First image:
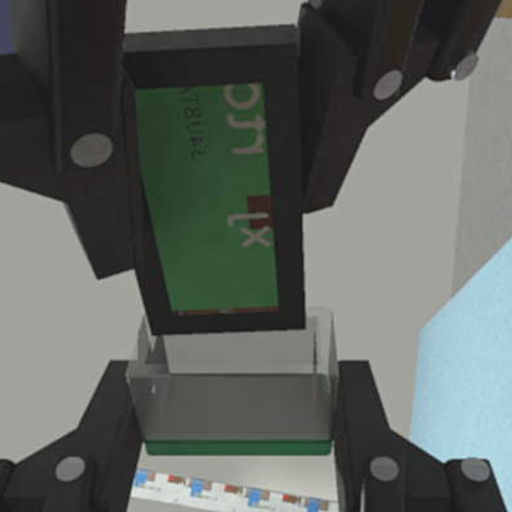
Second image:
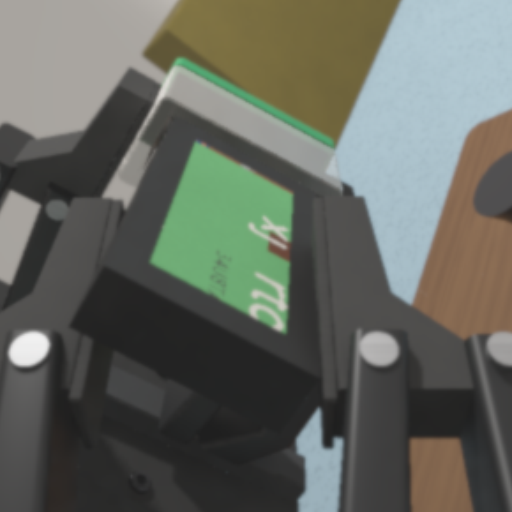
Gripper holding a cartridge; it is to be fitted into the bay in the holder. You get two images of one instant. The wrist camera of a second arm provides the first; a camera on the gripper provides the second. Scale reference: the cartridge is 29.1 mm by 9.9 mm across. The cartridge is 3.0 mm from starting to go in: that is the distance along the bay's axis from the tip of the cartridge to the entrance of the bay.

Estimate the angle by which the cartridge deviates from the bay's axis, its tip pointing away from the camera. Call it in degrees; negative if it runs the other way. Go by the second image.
1

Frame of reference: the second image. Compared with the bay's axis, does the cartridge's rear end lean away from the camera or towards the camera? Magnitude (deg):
1° towards

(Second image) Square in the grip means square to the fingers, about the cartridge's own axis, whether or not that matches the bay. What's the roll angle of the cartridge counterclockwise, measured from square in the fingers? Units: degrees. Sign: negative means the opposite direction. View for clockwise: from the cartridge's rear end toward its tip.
-31

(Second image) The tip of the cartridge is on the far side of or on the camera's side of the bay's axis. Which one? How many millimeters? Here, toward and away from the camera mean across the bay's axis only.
3 mm to the camera's side

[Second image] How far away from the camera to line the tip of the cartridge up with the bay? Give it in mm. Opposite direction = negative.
3

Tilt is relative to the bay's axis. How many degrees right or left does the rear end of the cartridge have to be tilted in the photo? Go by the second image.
3° right.

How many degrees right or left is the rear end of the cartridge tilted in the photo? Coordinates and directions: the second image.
3° left.
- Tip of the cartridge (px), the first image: (230,315)
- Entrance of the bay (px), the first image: (235,339)
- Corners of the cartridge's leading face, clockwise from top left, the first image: (160,302), (304,296), (306,330), (151,336)
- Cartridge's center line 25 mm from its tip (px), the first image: (214,202)
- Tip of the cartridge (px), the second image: (233,176)
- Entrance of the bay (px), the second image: (230,185)
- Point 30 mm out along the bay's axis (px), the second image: (219,275)
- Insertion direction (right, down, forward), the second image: [0.02, -0.33, 0.94]
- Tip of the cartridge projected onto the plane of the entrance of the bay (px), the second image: (234,169)
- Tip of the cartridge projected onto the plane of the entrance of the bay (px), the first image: (231,327)

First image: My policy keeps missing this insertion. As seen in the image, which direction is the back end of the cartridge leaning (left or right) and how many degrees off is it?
Left, 3 degrees

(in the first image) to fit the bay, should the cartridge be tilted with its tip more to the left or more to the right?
left
